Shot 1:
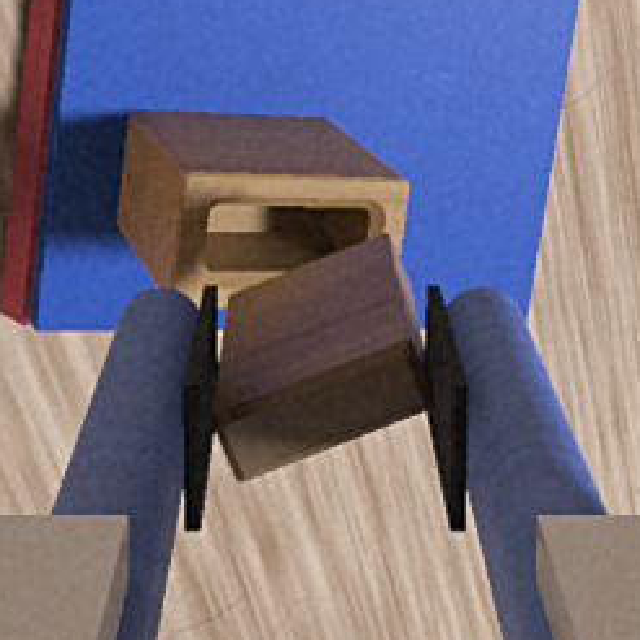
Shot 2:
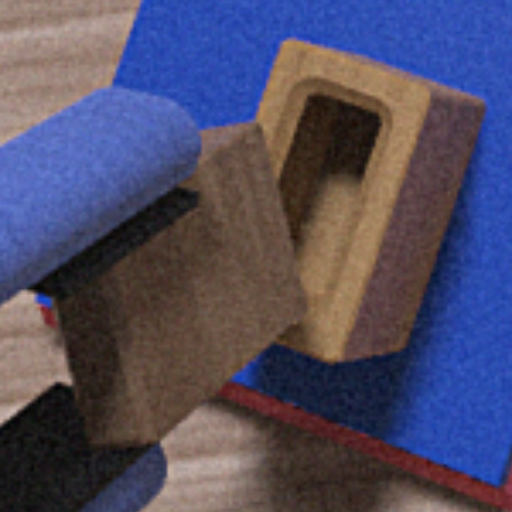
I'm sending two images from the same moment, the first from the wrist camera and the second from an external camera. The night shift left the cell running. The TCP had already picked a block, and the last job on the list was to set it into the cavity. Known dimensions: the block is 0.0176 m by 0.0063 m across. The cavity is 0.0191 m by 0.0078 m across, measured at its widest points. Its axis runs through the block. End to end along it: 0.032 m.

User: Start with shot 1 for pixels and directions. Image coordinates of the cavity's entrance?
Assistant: (292, 243)

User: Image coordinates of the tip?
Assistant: (319, 288)

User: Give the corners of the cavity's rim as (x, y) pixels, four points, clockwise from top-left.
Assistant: (214, 208), (376, 211), (366, 277), (205, 276)

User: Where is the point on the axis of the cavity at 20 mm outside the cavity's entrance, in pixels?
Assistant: (358, 313)

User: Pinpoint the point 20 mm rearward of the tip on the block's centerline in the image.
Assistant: (321, 361)

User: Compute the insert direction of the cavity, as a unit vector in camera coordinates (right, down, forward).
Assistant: [-0.33, -0.20, 0.92]

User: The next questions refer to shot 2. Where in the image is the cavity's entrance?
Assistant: (309, 199)

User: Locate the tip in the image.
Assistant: (257, 217)

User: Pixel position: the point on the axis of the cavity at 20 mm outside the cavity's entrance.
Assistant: (248, 196)

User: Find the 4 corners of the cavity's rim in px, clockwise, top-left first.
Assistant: (306, 87), (381, 115), (313, 312), (237, 282)

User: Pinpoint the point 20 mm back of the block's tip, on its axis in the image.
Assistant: (158, 293)

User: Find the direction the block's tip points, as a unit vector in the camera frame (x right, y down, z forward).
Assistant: [0.36, -0.13, 0.93]

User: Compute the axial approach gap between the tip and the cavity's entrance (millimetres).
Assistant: 14.1 mm

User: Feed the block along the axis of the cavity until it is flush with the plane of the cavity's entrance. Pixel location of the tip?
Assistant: (300, 218)

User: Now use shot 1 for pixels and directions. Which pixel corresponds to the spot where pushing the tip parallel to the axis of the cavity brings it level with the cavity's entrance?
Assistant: (276, 241)

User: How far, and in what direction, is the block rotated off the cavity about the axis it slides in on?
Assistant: 29 degrees counterclockwise

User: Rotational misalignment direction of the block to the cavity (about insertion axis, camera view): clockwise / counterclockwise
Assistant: counterclockwise

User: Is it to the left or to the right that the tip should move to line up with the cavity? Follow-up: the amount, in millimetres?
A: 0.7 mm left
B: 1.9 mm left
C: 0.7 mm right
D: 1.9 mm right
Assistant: D

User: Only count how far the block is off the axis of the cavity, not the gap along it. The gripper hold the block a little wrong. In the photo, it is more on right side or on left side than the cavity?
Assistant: Left side

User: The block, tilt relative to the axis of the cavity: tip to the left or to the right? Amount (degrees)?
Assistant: right, 19 degrees

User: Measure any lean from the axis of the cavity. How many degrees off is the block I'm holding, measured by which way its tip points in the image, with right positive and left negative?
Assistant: 19°

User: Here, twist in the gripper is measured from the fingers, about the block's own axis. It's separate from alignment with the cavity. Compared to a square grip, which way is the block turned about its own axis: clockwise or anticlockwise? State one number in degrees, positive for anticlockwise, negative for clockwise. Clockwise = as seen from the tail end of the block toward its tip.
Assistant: 22

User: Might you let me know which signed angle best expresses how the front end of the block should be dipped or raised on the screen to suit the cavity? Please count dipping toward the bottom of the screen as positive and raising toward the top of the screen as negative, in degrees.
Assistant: -4°

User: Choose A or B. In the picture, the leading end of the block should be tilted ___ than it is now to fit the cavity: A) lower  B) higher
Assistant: B

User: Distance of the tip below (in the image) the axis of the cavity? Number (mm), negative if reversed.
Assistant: -0.5

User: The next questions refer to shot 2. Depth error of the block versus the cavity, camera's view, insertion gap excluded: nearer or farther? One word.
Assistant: farther

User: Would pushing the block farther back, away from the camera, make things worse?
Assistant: Yes
